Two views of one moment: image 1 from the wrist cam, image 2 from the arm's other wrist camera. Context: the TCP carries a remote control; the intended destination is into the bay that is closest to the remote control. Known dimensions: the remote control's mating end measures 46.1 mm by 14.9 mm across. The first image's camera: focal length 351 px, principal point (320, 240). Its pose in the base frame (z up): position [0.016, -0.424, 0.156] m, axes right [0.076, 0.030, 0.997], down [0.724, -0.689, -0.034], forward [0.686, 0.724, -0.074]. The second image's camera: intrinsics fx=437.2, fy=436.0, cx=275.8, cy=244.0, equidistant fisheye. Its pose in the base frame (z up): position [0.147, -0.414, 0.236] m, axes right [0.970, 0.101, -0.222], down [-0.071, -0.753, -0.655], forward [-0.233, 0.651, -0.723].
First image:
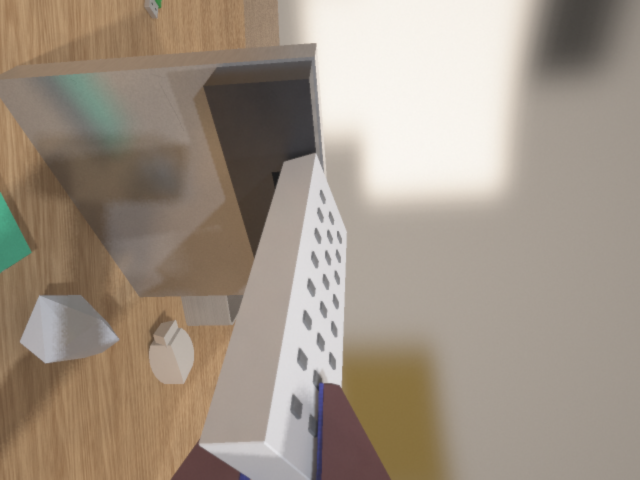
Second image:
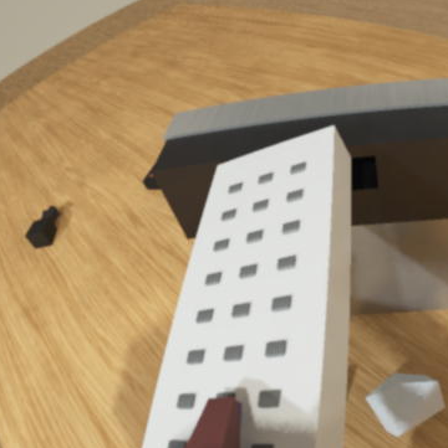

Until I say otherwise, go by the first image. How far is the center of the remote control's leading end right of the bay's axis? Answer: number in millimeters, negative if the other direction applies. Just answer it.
10.3

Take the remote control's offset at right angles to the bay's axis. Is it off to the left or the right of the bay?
right

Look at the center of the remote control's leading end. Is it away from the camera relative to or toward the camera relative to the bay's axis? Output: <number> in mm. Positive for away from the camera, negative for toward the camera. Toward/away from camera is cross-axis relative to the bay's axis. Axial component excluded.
-11.4

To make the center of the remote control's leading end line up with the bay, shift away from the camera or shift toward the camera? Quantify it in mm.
Away, 11.4 mm

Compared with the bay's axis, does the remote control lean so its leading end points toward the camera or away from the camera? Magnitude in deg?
Away, 1°

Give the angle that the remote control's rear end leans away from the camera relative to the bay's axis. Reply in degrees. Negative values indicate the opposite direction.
-1

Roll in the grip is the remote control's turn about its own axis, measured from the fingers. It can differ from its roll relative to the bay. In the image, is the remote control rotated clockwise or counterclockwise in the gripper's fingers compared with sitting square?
counterclockwise

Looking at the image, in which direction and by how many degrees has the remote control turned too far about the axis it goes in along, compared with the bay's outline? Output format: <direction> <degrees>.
counterclockwise 15
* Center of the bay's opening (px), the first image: (295, 211)
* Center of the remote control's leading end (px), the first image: (317, 199)
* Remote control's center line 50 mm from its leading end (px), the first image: (306, 279)
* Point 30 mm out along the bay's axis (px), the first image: (289, 255)
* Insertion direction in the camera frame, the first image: [0.03, -0.69, 0.72]
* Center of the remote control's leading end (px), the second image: (282, 160)
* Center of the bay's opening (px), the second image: (314, 178)
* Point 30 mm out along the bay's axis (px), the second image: (310, 237)
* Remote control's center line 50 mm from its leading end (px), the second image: (263, 277)
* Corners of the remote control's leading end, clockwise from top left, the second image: (218, 165), (334, 124), (350, 156), (239, 191)
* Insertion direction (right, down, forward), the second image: [0.10, -0.75, 0.65]
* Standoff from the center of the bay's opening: 3.0 mm
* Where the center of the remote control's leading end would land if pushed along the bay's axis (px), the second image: (283, 155)
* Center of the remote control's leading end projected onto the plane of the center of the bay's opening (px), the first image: (317, 195)
